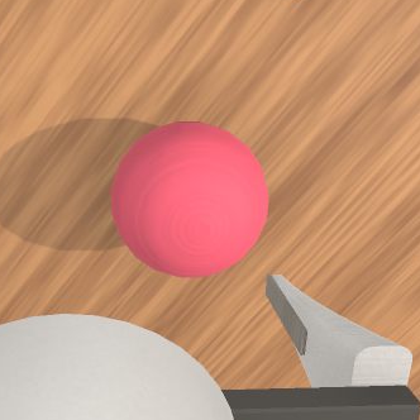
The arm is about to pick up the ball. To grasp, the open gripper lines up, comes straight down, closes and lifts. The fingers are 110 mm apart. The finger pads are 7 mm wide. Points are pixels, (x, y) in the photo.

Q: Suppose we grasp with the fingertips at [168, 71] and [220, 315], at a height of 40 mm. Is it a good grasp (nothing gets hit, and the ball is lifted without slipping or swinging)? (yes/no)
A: yes
